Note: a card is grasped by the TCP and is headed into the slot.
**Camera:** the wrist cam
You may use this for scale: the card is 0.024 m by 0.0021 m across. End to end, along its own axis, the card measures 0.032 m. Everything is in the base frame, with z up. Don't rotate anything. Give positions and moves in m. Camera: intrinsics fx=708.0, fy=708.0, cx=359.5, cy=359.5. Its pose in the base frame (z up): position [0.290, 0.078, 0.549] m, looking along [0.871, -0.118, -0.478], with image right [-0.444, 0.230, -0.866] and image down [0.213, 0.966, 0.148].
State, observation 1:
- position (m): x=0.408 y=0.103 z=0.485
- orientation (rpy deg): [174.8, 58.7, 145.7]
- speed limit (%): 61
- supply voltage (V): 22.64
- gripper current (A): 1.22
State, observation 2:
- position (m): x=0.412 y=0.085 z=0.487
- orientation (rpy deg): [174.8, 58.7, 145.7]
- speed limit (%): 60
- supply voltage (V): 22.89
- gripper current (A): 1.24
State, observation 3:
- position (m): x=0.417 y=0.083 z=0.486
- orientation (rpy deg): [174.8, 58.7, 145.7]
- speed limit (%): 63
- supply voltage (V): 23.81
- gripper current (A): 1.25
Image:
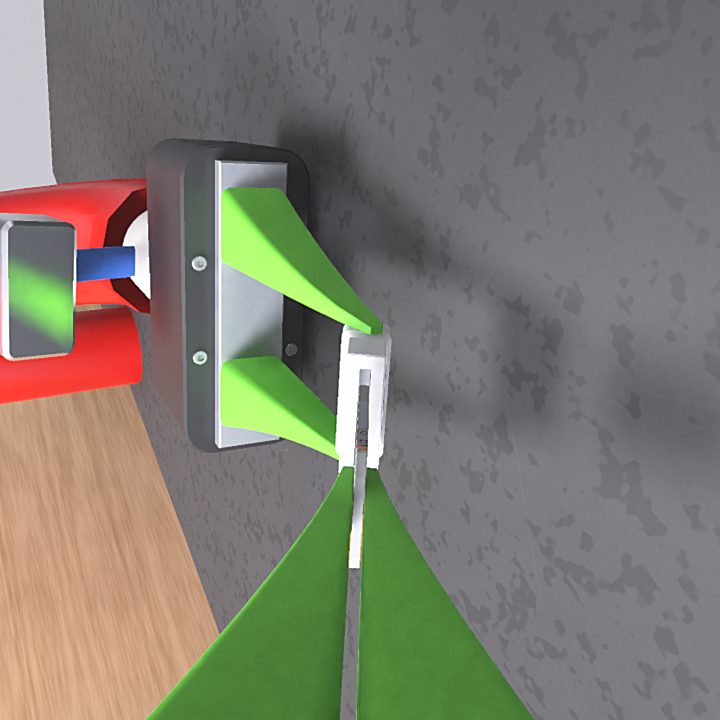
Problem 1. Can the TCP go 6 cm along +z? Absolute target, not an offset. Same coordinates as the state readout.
x=0.417 y=0.083 z=0.546
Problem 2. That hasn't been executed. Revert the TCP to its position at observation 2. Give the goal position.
x=0.412 y=0.085 z=0.487
